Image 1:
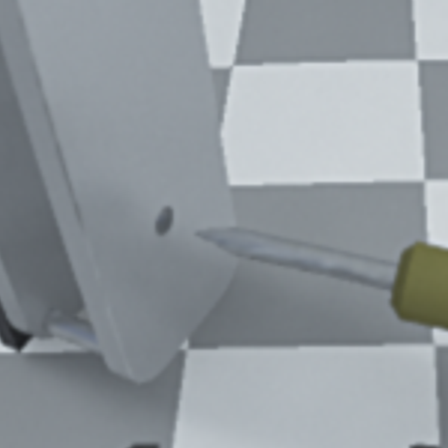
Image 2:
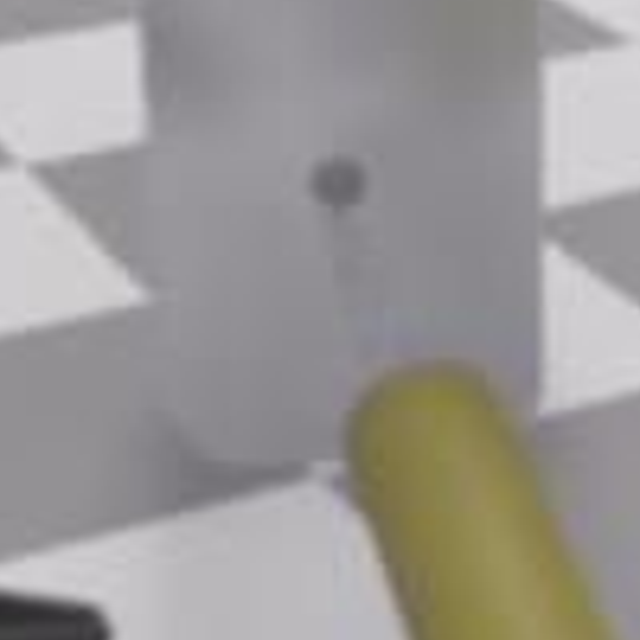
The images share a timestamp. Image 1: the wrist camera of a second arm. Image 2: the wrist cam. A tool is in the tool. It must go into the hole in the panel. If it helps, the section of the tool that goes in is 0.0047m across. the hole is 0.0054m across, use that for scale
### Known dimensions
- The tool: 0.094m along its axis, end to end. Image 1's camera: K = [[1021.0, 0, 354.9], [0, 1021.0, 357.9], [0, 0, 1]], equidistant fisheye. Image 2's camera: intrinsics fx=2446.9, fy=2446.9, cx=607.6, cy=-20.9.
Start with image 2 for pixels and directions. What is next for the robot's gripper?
Tilt the tool's tail end 14 degrees left and 4 degrees toward the camera, pivoting on its tip. Then guide it straight in.
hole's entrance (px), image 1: [164, 221]
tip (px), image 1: [195, 232]
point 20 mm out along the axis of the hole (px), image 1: [264, 256]
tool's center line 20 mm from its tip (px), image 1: [310, 257]
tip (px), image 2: [334, 211]
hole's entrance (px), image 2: [338, 183]
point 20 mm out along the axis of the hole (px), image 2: [328, 273]
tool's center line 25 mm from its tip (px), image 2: [392, 354]
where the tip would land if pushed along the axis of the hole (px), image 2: [337, 184]
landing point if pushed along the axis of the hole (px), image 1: [164, 221]
